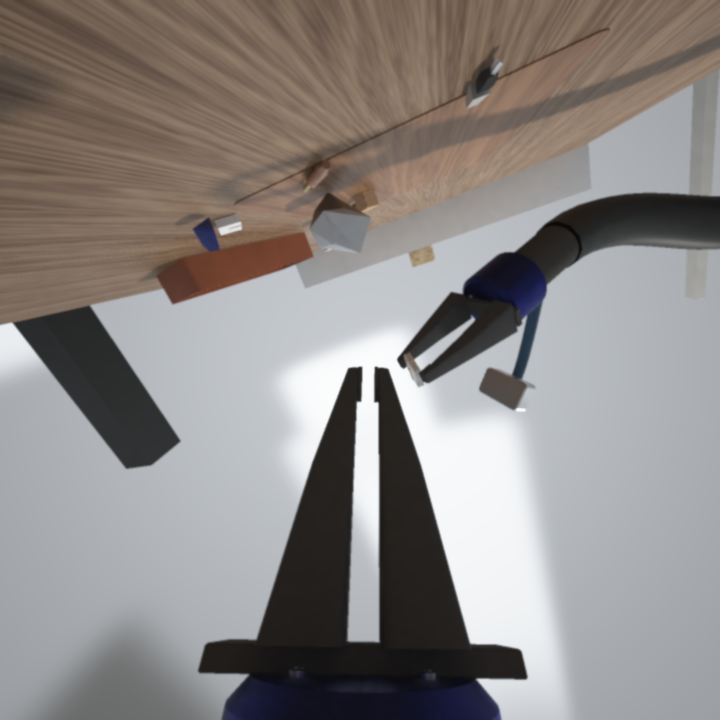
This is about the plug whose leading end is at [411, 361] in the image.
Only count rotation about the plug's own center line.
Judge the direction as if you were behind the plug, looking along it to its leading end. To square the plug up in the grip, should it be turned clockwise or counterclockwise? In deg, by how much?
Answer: clockwise, 19 deg

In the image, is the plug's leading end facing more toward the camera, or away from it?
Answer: toward

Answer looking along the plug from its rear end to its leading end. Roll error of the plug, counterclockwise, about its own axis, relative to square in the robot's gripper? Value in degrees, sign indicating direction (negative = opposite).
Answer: 19

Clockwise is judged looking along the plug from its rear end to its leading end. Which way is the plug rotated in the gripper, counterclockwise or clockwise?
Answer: counterclockwise
